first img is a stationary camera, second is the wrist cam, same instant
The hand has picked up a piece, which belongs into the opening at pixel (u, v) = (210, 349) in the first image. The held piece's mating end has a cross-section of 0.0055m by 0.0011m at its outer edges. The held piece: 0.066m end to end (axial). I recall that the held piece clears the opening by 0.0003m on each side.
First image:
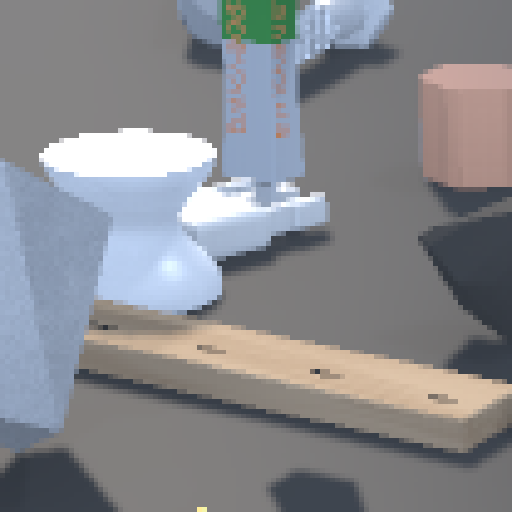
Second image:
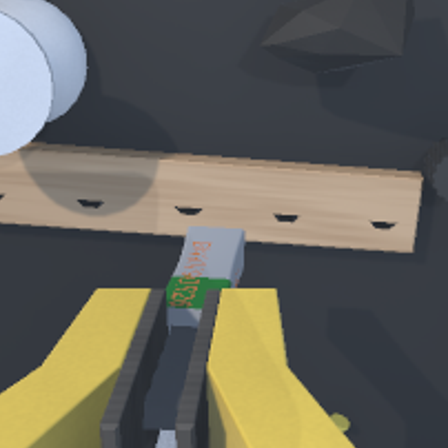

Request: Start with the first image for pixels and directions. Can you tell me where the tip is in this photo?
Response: [264, 200]

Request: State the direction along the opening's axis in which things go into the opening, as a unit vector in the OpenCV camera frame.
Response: [-0.02, 0.87, 0.48]

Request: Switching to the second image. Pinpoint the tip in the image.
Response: [217, 241]

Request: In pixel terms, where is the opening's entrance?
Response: [188, 211]

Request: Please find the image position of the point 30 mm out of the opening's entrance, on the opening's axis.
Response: [170, 261]

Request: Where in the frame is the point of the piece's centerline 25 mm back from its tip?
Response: [203, 288]

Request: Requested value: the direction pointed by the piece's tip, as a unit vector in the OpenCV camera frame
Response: [0.01, -0.25, 0.97]

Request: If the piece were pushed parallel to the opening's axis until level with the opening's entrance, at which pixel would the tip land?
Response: [228, 194]

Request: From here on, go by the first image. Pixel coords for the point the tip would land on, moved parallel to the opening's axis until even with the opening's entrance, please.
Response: [272, 350]

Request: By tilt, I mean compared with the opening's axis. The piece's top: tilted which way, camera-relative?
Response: Away from the camera.

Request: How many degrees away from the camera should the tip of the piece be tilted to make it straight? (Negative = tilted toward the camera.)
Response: 3°

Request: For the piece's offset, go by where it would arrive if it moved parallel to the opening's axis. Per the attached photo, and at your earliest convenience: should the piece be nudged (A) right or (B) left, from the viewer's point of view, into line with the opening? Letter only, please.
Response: B

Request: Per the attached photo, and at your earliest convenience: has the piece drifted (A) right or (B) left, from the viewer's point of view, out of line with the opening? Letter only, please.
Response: A
